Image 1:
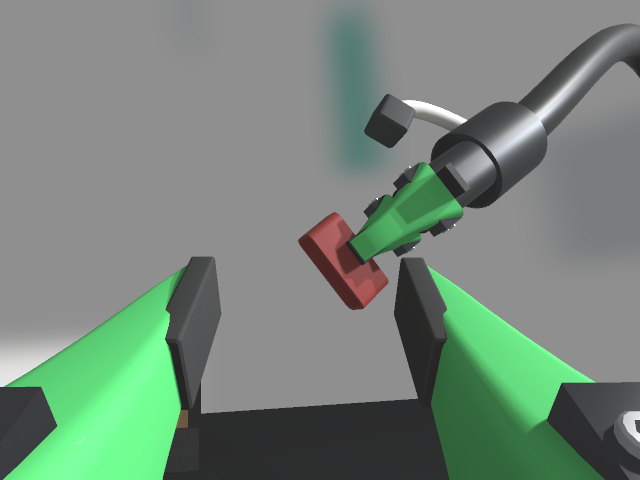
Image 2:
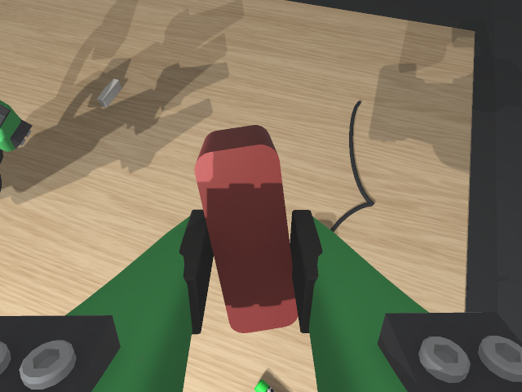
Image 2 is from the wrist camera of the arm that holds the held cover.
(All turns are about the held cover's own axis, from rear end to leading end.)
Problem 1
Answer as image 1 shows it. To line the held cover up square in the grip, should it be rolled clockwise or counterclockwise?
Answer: Counterclockwise
